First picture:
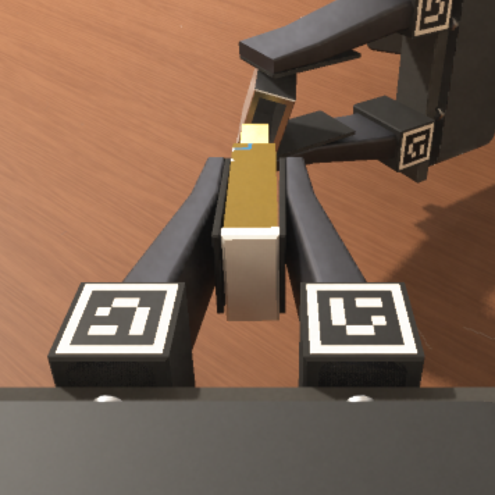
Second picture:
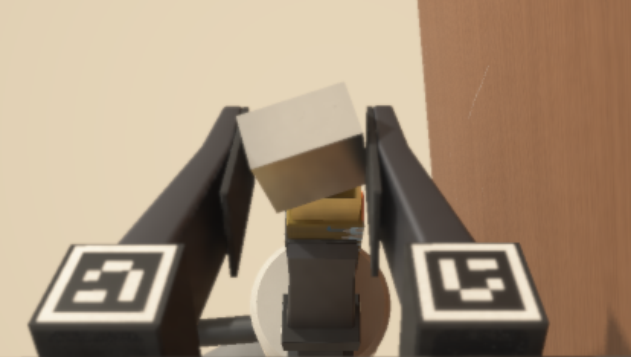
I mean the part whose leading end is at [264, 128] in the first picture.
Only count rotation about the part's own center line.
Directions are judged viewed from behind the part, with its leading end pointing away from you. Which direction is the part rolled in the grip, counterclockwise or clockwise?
Counterclockwise

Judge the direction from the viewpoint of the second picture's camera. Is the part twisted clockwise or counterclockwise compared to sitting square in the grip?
Counterclockwise

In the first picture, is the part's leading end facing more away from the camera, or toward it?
Toward

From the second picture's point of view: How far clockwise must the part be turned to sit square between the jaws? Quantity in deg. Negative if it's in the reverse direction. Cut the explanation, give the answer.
17

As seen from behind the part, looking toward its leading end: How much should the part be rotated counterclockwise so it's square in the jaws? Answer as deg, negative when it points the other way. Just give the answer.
-17

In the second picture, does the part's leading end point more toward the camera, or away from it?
Away
